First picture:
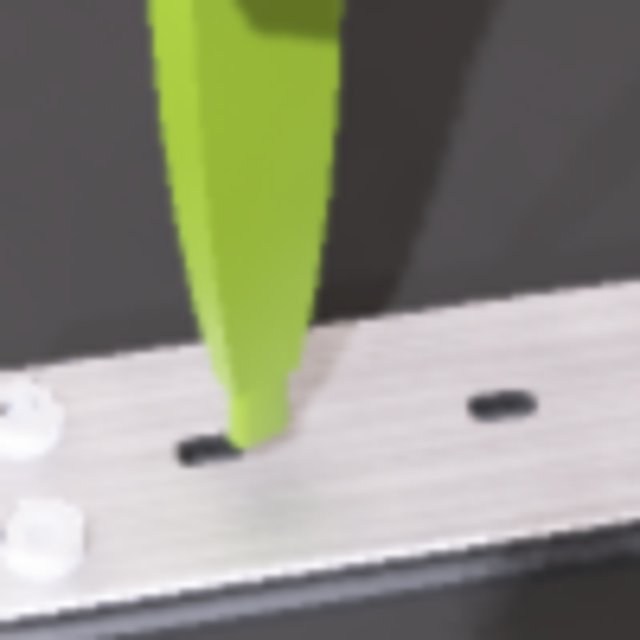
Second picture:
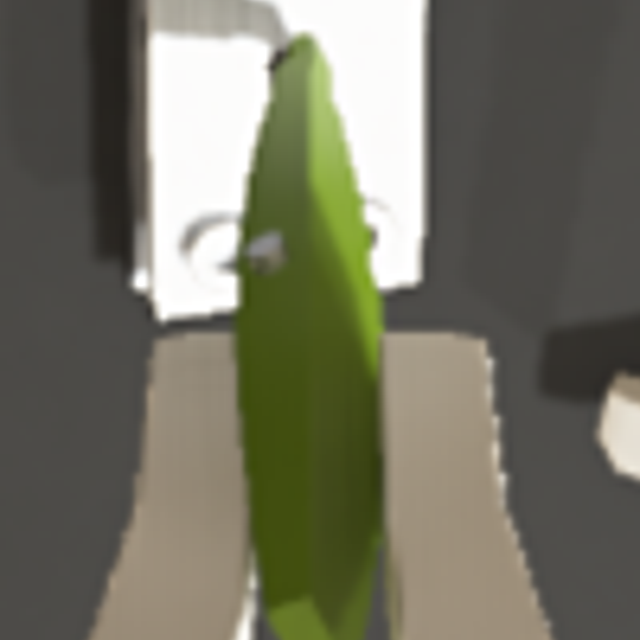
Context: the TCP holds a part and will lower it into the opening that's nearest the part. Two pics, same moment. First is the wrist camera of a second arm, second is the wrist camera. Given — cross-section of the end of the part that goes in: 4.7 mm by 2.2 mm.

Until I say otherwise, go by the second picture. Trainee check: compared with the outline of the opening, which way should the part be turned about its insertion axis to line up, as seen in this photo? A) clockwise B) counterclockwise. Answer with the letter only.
A
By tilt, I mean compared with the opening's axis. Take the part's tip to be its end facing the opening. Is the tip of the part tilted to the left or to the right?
The tip is tilted to the right.
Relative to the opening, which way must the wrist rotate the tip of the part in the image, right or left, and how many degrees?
Left, 15.8 degrees
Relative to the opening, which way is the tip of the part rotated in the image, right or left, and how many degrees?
Right, 15.8 degrees
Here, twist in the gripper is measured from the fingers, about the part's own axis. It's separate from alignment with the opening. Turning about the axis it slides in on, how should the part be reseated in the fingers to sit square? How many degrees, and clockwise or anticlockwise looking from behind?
23.8 degrees clockwise
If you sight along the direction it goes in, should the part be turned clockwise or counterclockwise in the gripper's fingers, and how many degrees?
Clockwise, 23.8 degrees
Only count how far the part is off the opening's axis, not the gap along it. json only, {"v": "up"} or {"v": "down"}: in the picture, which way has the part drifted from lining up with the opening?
{"v": "up"}
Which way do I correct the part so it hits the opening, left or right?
left
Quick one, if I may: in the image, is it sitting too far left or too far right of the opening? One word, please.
right
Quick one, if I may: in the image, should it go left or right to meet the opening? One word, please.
left
